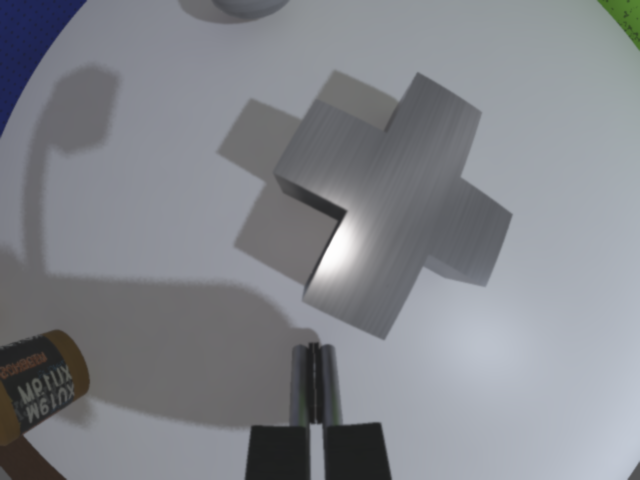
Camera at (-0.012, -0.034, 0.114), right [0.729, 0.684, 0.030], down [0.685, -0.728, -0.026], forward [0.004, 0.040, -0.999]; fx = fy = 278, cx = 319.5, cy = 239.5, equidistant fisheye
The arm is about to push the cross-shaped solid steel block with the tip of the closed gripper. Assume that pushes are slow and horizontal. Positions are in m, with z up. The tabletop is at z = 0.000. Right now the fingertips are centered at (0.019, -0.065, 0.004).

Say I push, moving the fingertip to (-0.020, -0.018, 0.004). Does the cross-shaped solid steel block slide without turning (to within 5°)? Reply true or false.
false
